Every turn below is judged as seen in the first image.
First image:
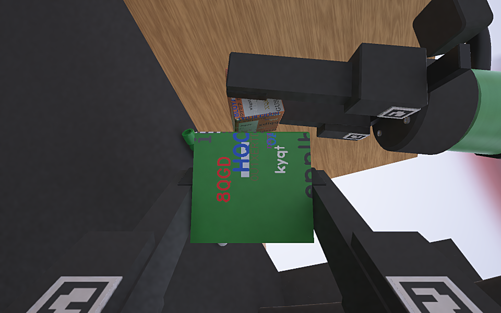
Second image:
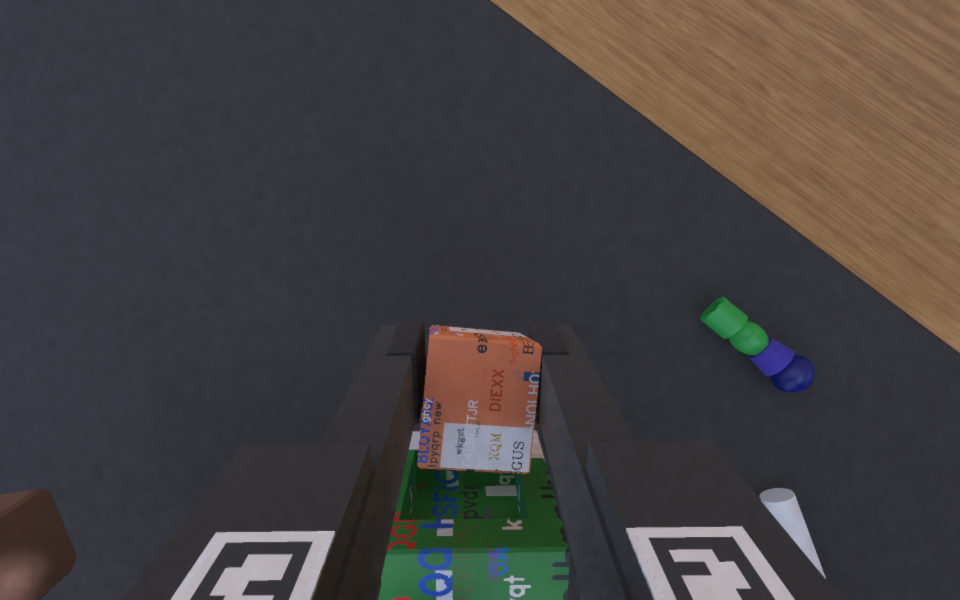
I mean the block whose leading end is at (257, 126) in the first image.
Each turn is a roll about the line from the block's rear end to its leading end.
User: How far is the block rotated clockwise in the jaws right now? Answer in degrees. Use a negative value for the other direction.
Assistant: 5
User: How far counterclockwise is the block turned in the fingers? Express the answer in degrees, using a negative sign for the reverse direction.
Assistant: -5
